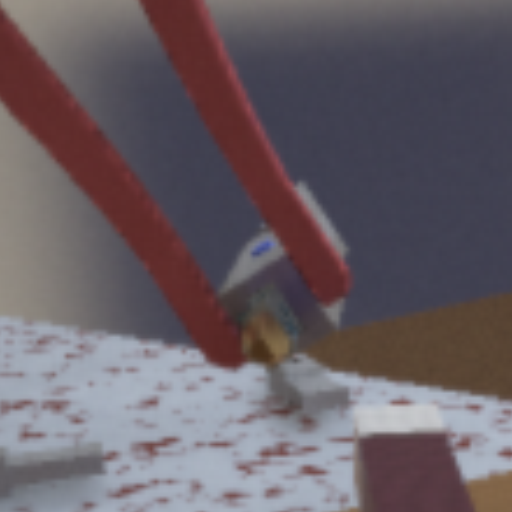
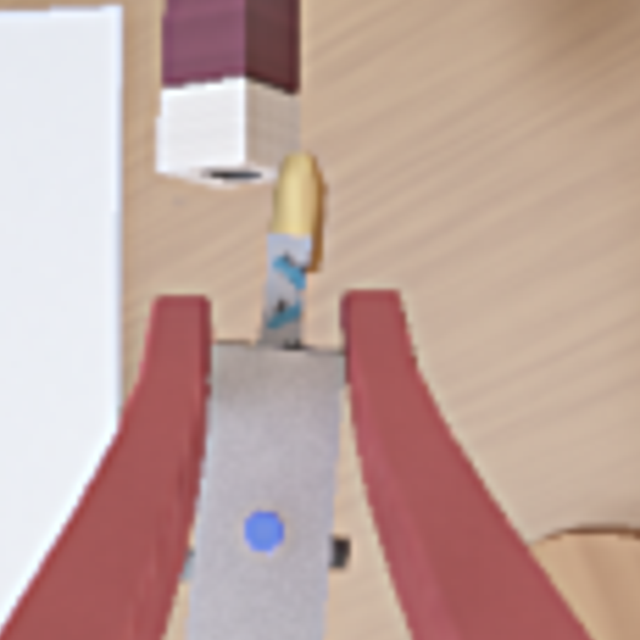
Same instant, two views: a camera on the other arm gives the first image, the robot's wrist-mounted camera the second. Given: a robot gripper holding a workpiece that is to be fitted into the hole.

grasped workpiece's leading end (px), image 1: (262, 350)
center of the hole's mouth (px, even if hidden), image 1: (394, 443)
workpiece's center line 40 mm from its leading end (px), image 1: (292, 273)
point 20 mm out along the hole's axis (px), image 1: (378, 386)
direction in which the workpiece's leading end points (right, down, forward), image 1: [0.00, 0.28, -0.96]
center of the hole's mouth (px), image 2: (230, 175)
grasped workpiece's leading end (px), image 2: (296, 153)
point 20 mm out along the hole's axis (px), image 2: (227, 373)
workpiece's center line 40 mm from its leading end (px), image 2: (257, 613)
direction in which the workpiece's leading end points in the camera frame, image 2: [0.09, -0.98, 0.16]
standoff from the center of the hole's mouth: 1.5 mm
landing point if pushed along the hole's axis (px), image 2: (296, 137)
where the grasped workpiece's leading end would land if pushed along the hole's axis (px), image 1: (262, 355)
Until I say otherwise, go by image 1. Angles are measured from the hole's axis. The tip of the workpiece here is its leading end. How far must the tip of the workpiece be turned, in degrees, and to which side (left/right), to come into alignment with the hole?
7 degrees, right
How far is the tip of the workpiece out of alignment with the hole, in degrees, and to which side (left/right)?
7 degrees, left
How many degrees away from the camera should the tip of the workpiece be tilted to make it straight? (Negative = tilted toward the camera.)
4°
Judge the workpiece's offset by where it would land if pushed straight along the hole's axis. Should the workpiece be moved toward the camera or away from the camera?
away from the camera
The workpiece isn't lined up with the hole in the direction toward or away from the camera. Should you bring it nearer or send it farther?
Farther
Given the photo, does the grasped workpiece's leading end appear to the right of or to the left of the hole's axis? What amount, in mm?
left, 14.3 mm
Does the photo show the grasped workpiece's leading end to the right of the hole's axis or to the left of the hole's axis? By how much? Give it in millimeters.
left, 14.3 mm
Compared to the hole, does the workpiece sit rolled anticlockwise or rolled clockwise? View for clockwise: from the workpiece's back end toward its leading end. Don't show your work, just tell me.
clockwise
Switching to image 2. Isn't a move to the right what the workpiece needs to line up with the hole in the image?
No
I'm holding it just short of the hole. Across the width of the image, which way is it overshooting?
To the right.
